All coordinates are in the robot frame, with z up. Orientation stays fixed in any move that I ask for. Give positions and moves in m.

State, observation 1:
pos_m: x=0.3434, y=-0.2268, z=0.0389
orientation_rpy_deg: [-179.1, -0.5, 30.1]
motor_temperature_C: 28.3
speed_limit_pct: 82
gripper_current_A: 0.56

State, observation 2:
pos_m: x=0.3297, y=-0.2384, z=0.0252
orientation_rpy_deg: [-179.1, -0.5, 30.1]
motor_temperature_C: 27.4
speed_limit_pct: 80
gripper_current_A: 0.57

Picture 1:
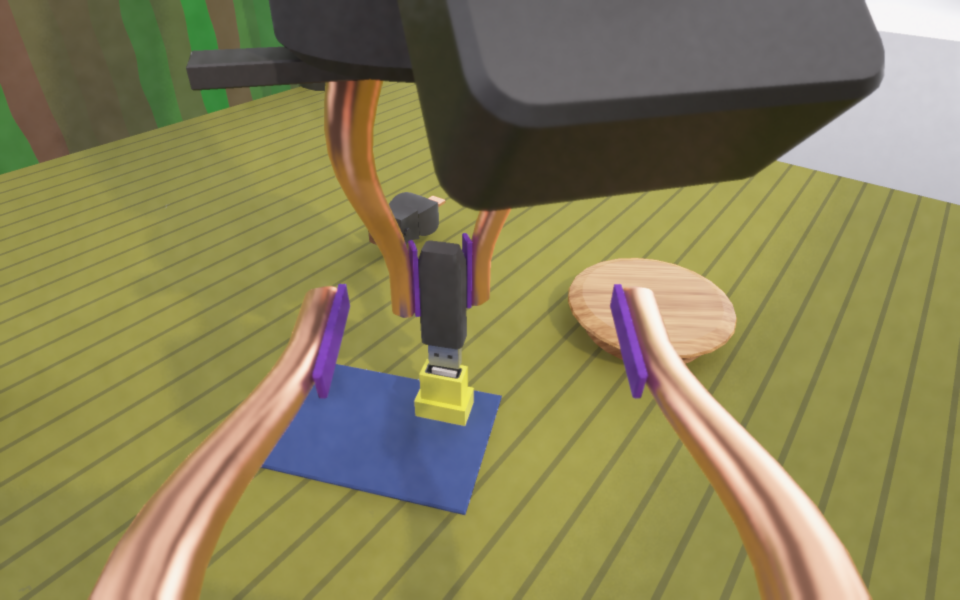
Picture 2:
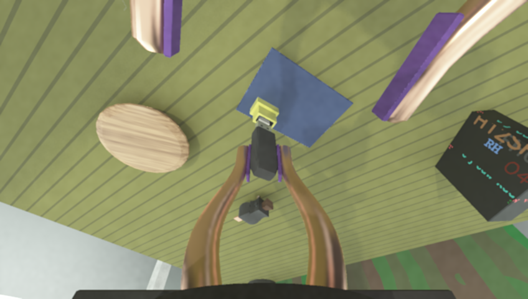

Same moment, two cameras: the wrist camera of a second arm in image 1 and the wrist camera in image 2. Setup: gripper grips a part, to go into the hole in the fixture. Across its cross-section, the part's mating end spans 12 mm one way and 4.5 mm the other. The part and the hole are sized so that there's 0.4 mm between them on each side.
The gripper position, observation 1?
x=0.3434, y=-0.2268, z=0.0389
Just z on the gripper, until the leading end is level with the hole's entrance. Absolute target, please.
x=0.3297, y=-0.2384, z=0.0233
